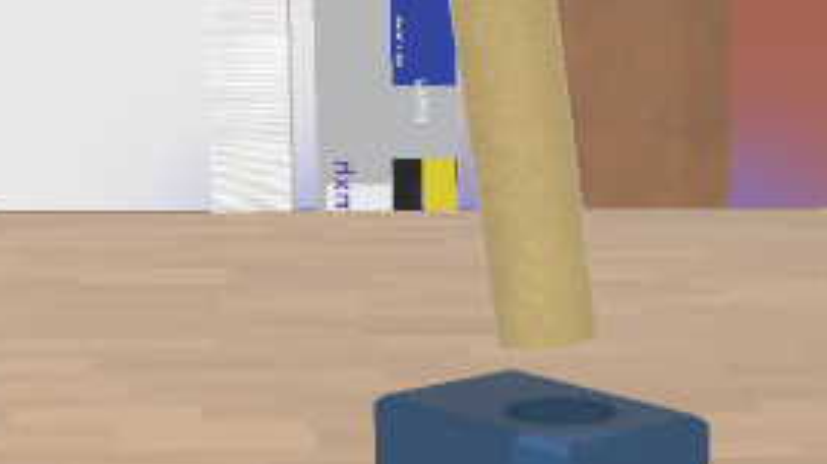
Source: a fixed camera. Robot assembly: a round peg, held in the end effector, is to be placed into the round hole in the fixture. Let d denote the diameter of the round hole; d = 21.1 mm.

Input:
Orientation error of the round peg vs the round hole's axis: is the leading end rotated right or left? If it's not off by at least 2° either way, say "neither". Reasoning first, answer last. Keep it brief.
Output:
Leading end at [547, 337]
50 mm back along its center line: [509, 55]
If it were straight, that would be at [548, 52]
The difference has a component of 38.6 px left
At about 5.81 px/mm, that's 38.6 / 5.81 = 6.6 mm
Its tail end leans asin(6.6 / 50) = 8° that way, so its leading end points right
Final answer: Right
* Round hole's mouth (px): [560, 410]
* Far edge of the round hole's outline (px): [560, 397]
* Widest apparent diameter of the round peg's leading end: 102 px
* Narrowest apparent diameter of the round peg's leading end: 22 px
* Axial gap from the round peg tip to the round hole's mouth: 13.1 mm
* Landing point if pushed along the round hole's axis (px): [547, 409]
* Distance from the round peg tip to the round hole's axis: 2.7 mm
